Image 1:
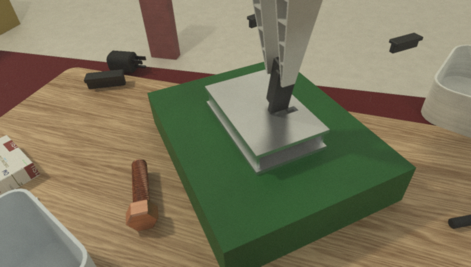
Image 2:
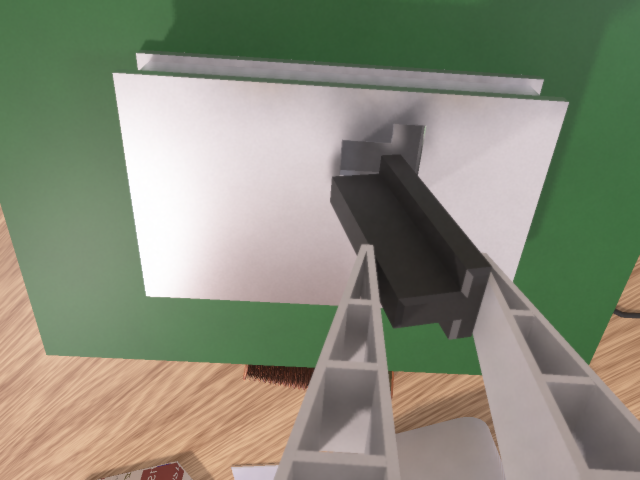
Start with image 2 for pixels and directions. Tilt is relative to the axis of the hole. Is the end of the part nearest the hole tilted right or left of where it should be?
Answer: left
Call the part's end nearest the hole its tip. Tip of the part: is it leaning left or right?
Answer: Left.
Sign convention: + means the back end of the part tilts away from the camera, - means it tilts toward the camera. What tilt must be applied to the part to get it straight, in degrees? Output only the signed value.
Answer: -5
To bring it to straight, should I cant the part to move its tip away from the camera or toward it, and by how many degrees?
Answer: Tip away from the camera, 5°
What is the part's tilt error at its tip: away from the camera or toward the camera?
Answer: The tip is off by 5° toward the camera.
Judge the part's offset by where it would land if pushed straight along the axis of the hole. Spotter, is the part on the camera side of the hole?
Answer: No
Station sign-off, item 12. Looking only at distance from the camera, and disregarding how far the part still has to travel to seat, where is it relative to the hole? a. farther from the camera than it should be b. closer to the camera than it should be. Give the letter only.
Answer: a
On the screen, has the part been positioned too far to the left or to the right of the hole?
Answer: It has been positioned too far to the left.
